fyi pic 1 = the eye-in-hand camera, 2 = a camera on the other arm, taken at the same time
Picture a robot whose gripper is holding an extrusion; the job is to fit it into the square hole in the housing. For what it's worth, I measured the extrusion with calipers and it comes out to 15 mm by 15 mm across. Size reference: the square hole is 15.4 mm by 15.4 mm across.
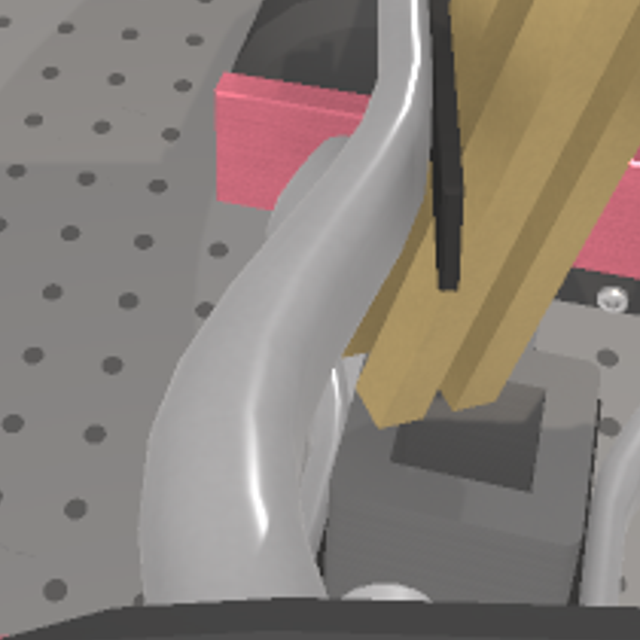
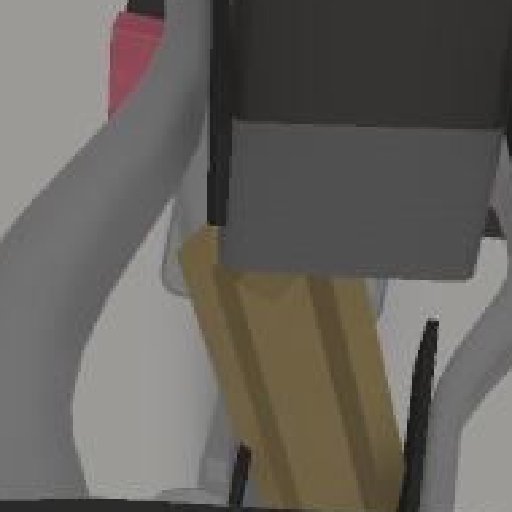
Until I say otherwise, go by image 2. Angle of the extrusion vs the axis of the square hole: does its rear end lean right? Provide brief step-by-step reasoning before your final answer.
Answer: Leading end at (262, 235)
50 mm back along its center line: (330, 486)
If it were straight, that would be at (242, 489)
The difference has a component of 87.7 px right
At about 7.35 px/mm, that's 87.7 / 7.35 = 11.9 mm
Its rear end leans asin(11.9 / 50) = 14° that way, so its leading end points left
So: Yes

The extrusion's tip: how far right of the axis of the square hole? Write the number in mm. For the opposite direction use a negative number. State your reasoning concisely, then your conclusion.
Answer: Leading end at (262, 235), square hole at (337, 188)
Gap along the axis ≈ 8.2 mm
Pushed straight in, it lands at (266, 184)
Its miss has a component of 70.2 px left
Scale that way ≈ 8.92 px/mm
Offset = 70.2 / 8.92 = 7.9 mm
So: -7.9
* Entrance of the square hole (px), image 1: (470, 424)
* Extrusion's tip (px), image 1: (405, 360)
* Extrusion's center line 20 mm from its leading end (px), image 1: (465, 237)
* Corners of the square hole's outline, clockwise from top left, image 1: (414, 361), (546, 389), (531, 493), (389, 461)
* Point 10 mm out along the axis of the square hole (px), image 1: (478, 362)
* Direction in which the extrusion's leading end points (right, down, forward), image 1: [-0.22, 0.74, 0.64]
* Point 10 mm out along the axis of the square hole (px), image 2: (329, 250)
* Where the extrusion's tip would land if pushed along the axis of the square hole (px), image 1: (400, 410)
